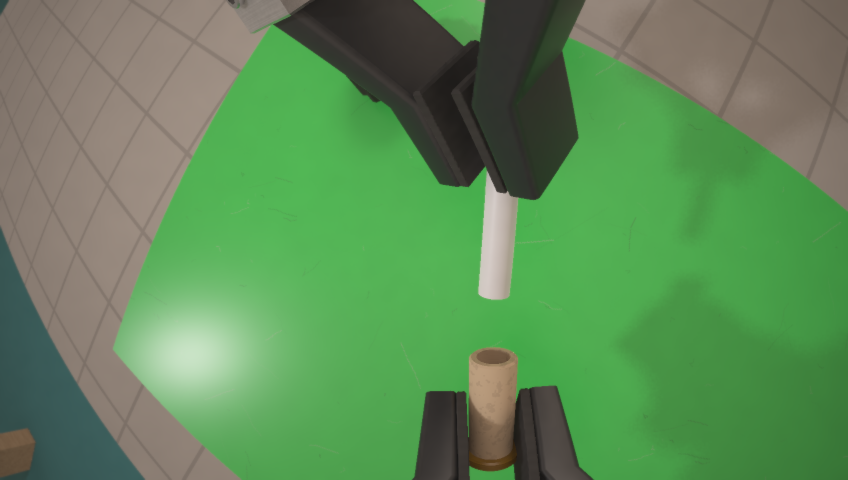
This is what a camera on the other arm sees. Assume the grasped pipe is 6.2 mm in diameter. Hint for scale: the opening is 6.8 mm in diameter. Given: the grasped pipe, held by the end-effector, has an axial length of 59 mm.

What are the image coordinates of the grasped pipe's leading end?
[493, 293]
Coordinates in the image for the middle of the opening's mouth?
[493, 356]
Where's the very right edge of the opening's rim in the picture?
[510, 356]
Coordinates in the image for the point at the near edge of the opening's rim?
[493, 364]
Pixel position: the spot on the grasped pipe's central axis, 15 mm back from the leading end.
[500, 219]
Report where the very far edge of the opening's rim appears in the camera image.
[493, 349]
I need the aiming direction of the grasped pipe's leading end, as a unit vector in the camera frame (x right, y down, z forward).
[-0.04, 0.97, 0.25]
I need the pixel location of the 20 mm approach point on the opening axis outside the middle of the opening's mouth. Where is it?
[494, 258]
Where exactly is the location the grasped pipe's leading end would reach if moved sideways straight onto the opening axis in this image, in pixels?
[494, 299]
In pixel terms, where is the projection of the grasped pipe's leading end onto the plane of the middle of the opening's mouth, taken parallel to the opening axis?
[493, 348]
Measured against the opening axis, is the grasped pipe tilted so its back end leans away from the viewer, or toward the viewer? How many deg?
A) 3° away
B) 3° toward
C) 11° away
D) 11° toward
B
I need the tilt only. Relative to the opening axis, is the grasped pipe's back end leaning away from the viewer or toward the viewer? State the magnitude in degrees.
toward, 3°
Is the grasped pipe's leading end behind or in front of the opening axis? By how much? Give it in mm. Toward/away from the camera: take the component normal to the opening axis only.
behind, 3.7 mm
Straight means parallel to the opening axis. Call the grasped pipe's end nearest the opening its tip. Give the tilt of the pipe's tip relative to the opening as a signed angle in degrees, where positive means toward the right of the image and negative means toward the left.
-5°
